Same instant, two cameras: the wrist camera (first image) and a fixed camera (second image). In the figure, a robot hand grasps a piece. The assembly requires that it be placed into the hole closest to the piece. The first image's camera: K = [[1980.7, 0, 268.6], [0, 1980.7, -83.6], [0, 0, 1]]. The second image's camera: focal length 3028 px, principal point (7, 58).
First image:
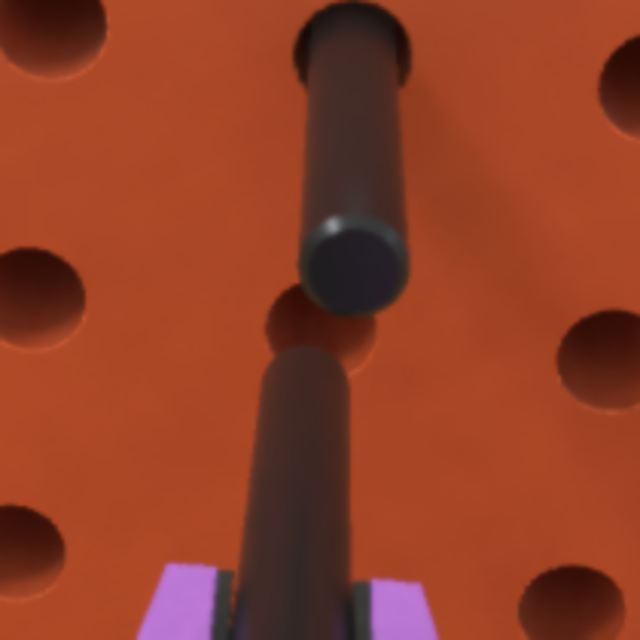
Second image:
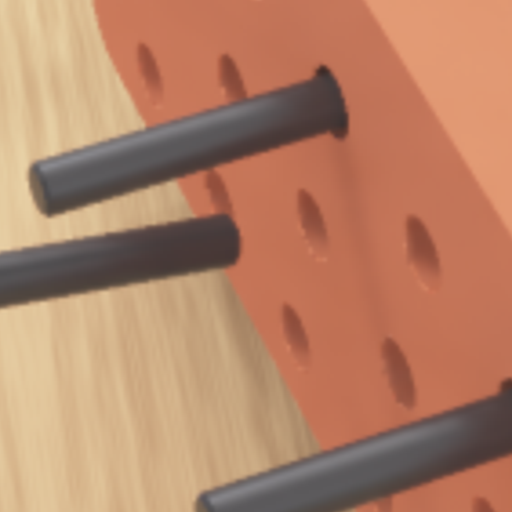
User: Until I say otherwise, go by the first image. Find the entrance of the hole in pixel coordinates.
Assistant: (321, 330)
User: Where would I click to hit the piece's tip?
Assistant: (305, 386)
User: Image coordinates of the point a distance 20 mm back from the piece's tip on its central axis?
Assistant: (298, 500)
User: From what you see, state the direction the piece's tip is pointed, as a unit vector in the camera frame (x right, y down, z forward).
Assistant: [0.04, -0.10, 0.99]
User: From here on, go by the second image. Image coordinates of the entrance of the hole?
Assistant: (311, 225)
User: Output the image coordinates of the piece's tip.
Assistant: (231, 239)
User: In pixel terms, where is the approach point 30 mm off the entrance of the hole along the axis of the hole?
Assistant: (63, 302)
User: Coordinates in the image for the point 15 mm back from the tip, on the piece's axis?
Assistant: (109, 261)
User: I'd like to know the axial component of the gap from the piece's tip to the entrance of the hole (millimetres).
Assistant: 9.5 mm
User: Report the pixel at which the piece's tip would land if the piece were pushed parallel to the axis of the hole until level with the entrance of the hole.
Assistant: (308, 215)
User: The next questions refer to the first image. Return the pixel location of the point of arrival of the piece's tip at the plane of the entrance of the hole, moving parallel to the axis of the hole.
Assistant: (308, 321)
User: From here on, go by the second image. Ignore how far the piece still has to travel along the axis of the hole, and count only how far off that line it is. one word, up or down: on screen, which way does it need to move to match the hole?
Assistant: down
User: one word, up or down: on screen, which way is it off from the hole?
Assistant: up
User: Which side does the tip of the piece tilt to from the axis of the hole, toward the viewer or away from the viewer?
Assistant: Away
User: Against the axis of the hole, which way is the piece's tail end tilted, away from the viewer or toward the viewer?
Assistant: Toward
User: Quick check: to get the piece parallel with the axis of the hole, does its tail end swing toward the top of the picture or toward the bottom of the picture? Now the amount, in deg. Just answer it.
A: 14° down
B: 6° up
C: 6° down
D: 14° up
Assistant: C
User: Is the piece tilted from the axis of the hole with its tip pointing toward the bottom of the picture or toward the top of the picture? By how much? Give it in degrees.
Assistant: Down, 6°
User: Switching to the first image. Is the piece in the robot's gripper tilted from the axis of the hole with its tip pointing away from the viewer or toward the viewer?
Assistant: Away
